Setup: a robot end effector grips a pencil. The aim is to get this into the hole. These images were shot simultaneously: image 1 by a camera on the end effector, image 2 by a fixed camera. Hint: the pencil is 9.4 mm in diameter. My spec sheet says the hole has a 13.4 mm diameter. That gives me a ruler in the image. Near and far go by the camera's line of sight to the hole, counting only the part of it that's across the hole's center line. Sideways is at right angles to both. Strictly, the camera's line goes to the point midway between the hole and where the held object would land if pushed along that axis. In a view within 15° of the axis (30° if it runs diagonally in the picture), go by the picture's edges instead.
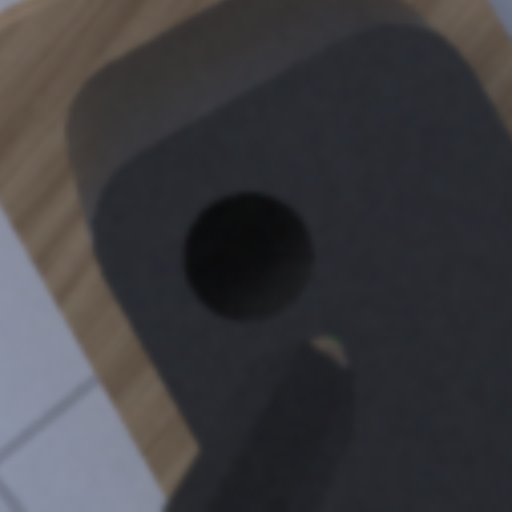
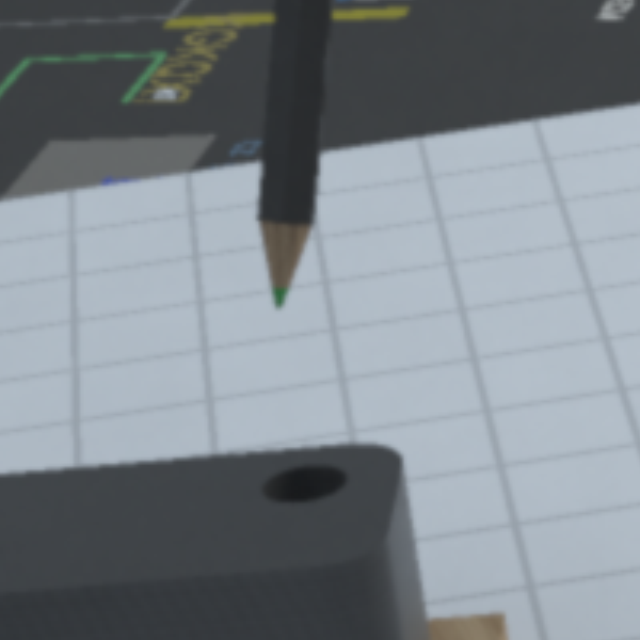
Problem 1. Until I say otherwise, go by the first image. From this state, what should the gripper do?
Tilt the pencil's tail end 19° to the right and 11° away from the viewer, pivoting on its leading end. Move the pencil 3.5 mm to the left. Then push it straight in.
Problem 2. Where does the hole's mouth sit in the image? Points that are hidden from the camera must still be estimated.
(248, 257)
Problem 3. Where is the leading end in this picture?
(333, 342)
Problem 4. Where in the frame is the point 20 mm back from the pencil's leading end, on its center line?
(287, 427)
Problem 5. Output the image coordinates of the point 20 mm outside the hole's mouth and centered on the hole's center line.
(282, 329)
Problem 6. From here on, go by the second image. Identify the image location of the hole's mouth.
(304, 484)
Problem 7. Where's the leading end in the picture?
(278, 308)
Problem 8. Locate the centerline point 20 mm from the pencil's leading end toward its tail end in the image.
(289, 174)
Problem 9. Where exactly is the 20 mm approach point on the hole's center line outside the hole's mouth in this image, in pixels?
(284, 364)
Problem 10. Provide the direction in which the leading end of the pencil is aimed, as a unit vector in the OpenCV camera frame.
[-0.10, 0.98, 0.14]
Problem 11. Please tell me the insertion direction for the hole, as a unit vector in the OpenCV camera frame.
[0.11, 0.89, 0.44]
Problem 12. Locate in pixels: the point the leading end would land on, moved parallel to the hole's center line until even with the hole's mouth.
(309, 493)
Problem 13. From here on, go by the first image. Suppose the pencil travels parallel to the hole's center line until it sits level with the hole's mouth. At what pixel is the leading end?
(274, 230)
